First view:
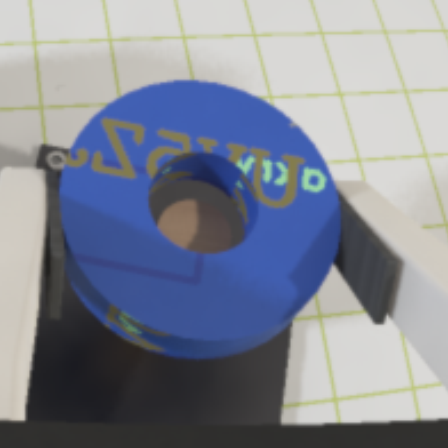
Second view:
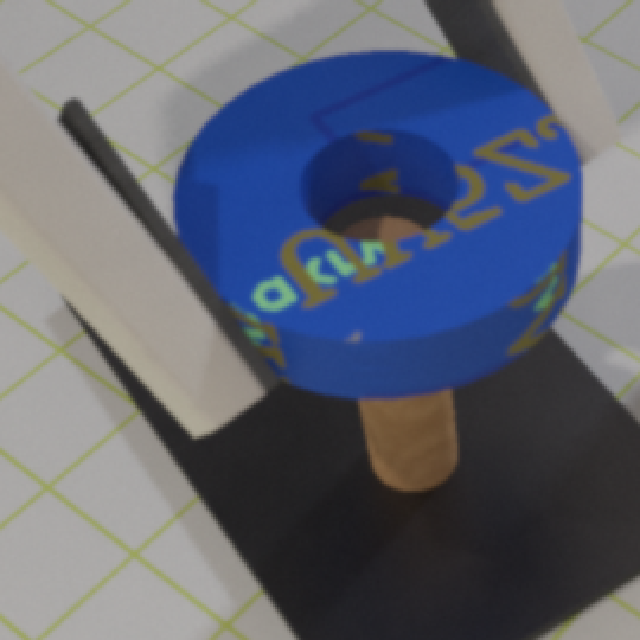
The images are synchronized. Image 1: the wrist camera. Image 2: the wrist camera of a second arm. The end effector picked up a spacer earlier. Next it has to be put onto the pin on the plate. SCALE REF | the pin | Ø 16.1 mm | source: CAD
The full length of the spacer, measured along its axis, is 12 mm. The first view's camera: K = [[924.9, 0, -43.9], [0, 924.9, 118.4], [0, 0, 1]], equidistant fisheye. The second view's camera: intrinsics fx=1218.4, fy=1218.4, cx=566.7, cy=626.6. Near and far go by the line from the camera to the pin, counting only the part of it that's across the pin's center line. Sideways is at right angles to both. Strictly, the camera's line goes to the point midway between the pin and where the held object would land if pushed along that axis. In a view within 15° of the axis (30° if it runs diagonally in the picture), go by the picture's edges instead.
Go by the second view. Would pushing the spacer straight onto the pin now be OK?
Yes. It's lined up and straight, so slide it straight on.
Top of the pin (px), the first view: (194, 234)
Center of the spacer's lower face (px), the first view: (192, 227)
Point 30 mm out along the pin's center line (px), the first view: (226, 164)
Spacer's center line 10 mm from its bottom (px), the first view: (201, 206)
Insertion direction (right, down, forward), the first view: [0.03, 0.53, 0.85]
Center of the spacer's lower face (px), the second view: (389, 248)
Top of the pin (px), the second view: (383, 256)
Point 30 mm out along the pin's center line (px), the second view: (355, 83)
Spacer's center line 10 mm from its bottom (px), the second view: (381, 195)
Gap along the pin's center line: 1.5 mm
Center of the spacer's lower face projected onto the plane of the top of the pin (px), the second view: (390, 255)
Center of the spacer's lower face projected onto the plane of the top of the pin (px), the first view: (190, 230)
